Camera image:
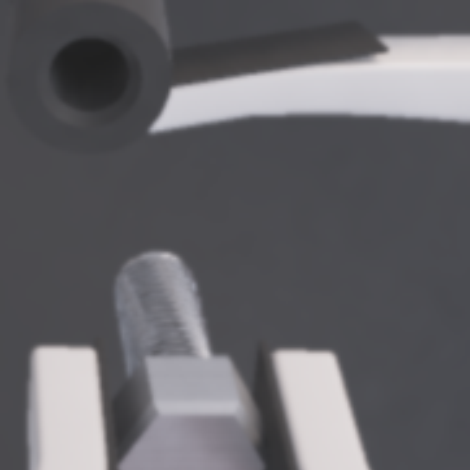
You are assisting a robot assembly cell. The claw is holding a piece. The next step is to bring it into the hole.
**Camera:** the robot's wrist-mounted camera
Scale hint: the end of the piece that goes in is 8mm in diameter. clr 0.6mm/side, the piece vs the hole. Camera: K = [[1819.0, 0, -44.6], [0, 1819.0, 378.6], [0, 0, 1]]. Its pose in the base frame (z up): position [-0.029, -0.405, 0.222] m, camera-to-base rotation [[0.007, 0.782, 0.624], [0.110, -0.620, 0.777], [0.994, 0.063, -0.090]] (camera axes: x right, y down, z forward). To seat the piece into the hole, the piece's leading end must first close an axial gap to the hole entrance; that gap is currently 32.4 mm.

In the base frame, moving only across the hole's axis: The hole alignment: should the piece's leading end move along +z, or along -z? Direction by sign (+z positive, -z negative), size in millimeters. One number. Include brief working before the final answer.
Move right ≈ -5.2 mm, along [-0.11, 0.08, 0.99]
Move farther from the camera ≈ -8.1 mm, along [0.99, -0.08, 0.12]
z: -5.2 × 0.99 + -8.1 × 0.12 = -6.1 mm
Final answer: -6.1

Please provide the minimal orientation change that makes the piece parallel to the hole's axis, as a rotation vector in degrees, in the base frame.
[3, 0, 2]

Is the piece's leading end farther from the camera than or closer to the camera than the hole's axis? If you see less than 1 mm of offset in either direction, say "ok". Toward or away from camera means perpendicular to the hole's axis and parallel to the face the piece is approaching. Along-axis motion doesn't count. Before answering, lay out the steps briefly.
Tip at (153, 286), hole at (89, 79)
Gap along the axis ≈ 32.4 mm
Pushed straight in, it lands at (139, 140)
Its miss has a component of 64.9 px farther from the camera
Scale that way ≈ 8.04 px/mm
Offset = 64.9 / 8.04 = 8.1 mm
Final answer: farther

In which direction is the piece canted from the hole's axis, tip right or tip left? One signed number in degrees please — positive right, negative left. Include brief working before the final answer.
Tip at (153, 286)
30 mm back along its center line: (189, 457)
If it were straight, that would be at (170, 465)
The difference has a component of 19.1 px right
At about 11.73 px/mm, that's 19.1 / 11.73 = 1.6 mm
Its back end leans asin(1.6 / 30) = 3° that way, so its tip points left
Final answer: -3

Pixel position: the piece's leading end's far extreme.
(155, 319)

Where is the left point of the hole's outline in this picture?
(49, 83)

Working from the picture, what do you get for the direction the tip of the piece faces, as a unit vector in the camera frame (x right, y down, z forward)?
[-0.01, -0.53, 0.85]

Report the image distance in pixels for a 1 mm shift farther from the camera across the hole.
8.2

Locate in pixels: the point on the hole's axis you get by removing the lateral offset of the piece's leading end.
(96, 219)

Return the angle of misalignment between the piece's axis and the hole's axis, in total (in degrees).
3°
